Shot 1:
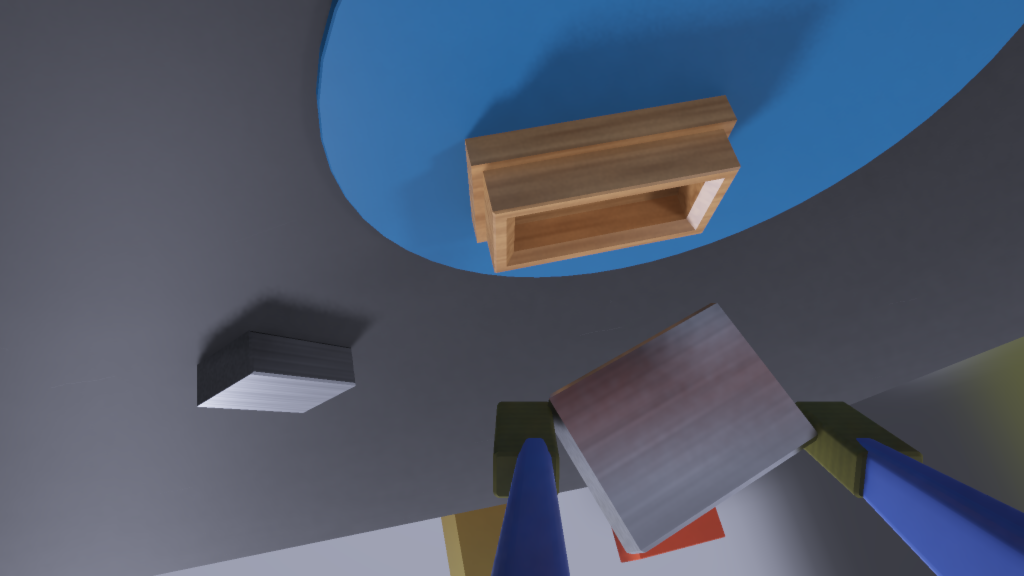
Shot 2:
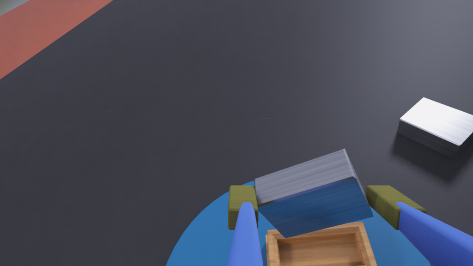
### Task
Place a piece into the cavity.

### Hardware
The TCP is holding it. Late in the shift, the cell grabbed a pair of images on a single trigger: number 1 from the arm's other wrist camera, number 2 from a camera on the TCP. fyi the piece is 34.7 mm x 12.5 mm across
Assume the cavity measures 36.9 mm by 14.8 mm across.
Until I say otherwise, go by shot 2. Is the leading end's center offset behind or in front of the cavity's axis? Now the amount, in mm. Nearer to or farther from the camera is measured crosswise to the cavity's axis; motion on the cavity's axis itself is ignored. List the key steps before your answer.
Shot 2: leading end at (324, 214), cavity at (318, 249)
Shot 1: leading end at (627, 357), cavity at (609, 224)
Let g be the gap along the axis, d the offset away from shot 2's camera, and s the offset to the right in shot 2
s ≈ 3.2 mm
In shot 2 it looks 13.3 mm out along the axis: 0.39 g + 0.92 d - 0.03 s = 13.3
In shot 1 it looks 23.7 mm out along the axis: 0.89 g + 0.41 d - 0.2 s = 23.7
Solving: g = 25.6 mm, d = 3.7 mm
Answer: 3.7 mm behind
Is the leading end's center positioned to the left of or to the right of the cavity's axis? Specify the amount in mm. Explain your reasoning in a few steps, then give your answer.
Leading end at (324, 214), cavity at (318, 249)
Gap along the axis ≈ 25.6 mm
Pushed straight in, it lands at (324, 242)
Its miss has a component of 7.1 px to the right
Scale that way ≈ 2.27 px/mm
Offset = 7.1 / 2.27 = 3.1 mm
Answer: 3.1 mm right
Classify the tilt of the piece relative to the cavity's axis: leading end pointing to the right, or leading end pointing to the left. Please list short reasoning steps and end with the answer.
Leading end at (324, 214)
20 mm back along its center line: (306, 189)
If it were straight, that would be at (323, 185)
The difference has a component of 16.8 px to the left
At about 2.9 px/mm, that's 16.8 / 2.9 = 5.8 mm
Its tail end leans asin(5.8 / 20) = 17° that way, so its leading end points to the right
Answer: right
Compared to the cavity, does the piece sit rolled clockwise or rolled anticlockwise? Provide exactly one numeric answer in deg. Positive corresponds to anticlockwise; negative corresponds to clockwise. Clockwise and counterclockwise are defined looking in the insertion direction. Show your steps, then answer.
Across its leading end, its midline runs from (285, 224) to (366, 202)
Matched to the cavity, that would run from (285, 223) to (366, 203)
So it's rolled about 1° anticlockwise
Answer: 1
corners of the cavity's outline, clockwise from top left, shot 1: (517, 222), (711, 186), (689, 226), (516, 260)
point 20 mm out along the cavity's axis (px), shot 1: (641, 318)
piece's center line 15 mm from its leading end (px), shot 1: (677, 430)
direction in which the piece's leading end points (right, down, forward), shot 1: [-0.50, -0.79, 0.37]
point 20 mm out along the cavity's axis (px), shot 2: (316, 229)
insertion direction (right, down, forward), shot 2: [0.22, 0.70, 0.67]
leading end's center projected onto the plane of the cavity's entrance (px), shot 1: (589, 236)
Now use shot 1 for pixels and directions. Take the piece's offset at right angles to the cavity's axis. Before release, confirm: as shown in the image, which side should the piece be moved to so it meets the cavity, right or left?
Right
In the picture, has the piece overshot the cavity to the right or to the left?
It has overshot to the left.
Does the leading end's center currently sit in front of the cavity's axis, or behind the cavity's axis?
behind
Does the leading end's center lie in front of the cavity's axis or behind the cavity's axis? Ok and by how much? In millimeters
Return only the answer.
2.1 mm behind
